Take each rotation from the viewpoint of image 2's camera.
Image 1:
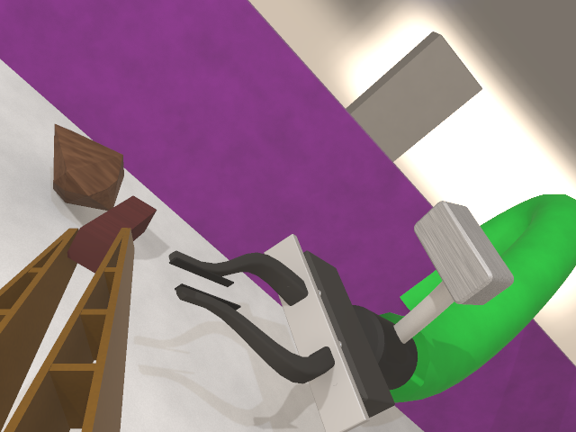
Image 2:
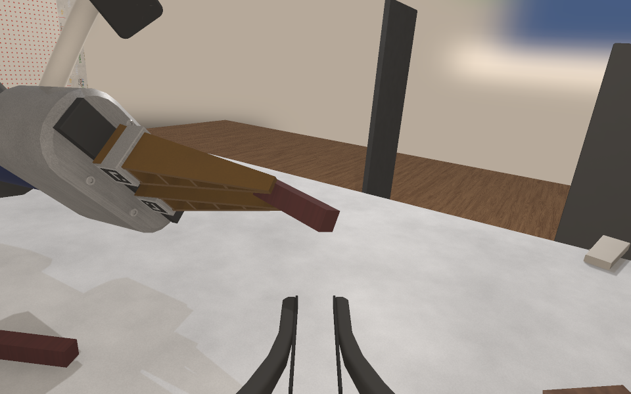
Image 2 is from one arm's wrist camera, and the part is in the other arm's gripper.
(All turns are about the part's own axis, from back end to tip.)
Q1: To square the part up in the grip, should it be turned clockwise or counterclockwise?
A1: clockwise

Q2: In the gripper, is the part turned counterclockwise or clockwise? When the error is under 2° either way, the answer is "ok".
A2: counterclockwise
